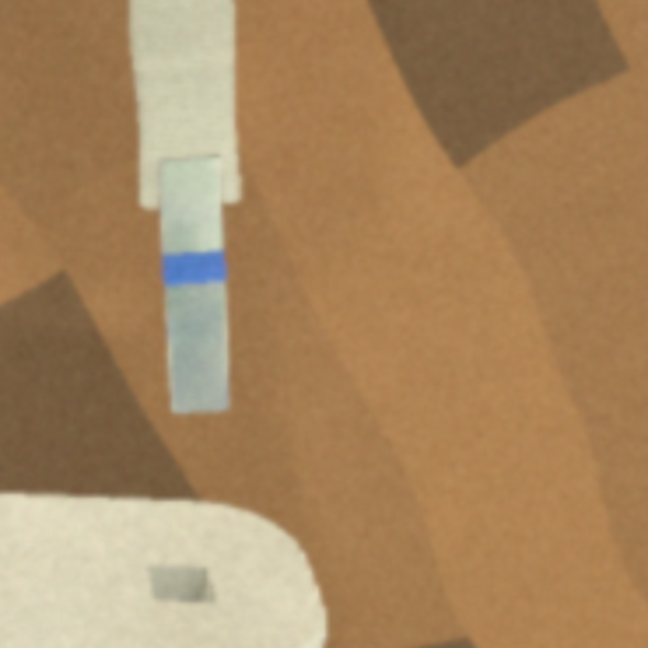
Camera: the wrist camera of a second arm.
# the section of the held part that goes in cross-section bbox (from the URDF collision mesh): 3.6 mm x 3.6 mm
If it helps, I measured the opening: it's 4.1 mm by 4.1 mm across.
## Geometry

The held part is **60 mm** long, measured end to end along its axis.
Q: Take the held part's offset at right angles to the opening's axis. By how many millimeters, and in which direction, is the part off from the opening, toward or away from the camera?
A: 2.8 mm away from the camera

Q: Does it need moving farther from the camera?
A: No.

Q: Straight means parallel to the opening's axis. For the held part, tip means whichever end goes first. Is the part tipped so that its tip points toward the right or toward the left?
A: Its tip points toward the right.
